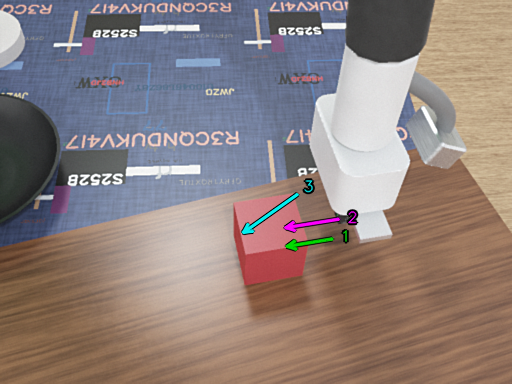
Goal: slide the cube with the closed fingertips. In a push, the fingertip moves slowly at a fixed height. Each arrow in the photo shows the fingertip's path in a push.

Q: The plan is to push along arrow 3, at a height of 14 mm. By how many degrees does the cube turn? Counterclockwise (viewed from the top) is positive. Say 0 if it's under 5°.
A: 41
